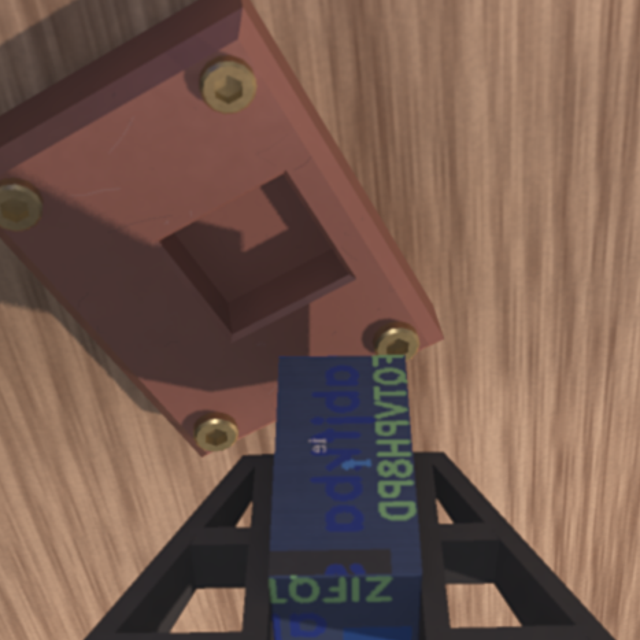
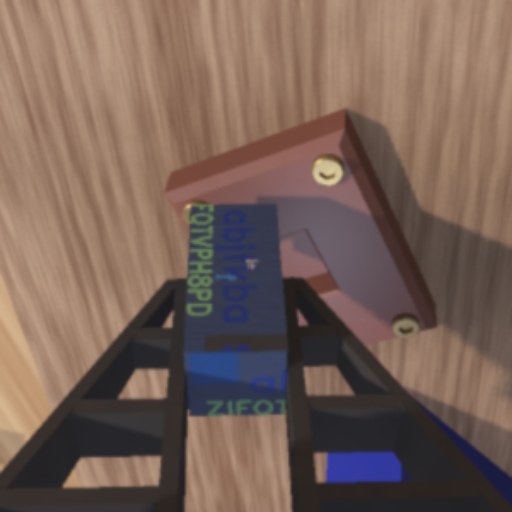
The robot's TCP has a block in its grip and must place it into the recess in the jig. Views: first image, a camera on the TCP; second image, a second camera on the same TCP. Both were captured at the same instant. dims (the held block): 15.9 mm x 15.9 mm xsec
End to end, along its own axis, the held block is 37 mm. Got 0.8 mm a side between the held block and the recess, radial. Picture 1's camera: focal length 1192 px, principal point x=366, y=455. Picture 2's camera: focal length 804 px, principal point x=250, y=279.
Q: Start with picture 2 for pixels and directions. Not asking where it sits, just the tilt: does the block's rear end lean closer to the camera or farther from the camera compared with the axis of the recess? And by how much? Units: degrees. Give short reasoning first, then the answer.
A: Tip at x=234, y=236
30 mm back along its center line: x=235, y=354
If it were straight, that would be at x=210, y=350
The difference has a component of 1.4 px farther from the camera
At about 4.13 px/mm, that's 1.4 / 4.13 = 0.3 mm
Its rear end leans asin(0.3 / 30) = 1° that way, so its tip points closer to the camera
Answer: 1° farther
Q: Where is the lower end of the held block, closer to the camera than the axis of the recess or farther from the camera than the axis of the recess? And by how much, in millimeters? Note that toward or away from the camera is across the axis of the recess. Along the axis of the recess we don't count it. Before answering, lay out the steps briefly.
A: Picture 2: tip at x=234, y=236, recess at x=283, y=273
Picture 1: tip at x=342, y=402, recess at x=256, y=261
Let g be the gap along the axis, d the offset away from picture 2's camera, and s the offset to the right in picture 2
s ≈ -11.1 mm
In picture 2 it looks -5.9 mm out along the axis: 0.66 g + 0.75 d + 0.04 s = -5.9
In picture 1 it looks 19.6 mm out along the axis: 0.58 g - 0.8 d - 0.16 s = 19.6
Solving: g = 9.3 mm, d = -15.5 mm
Answer: 15.5 mm closer
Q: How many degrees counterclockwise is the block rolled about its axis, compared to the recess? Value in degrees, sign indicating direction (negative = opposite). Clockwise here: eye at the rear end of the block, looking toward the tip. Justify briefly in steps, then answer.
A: Across its tip, its midline runs from x=192, y=237 to x=275, y=235
Matched to the recess, that would run from x=197, y=250 to x=271, y=221
So it's rolled about 27° clockwise
Answer: -27
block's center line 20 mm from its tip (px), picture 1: x=344, y=513
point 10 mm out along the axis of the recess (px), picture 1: x=265, y=310
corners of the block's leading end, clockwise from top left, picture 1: x=278, y=355, x=405, y=354, x=402, y=446, x=284, y=448
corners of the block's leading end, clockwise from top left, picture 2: x=190, y=204, x=276, y=203, x=274, y=266, x=194, y=267
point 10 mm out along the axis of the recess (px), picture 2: x=279, y=305
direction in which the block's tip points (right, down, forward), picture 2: [-0.02, -0.69, 0.73]
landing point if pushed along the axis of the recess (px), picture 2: x=240, y=207
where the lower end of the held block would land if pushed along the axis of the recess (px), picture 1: x=332, y=356
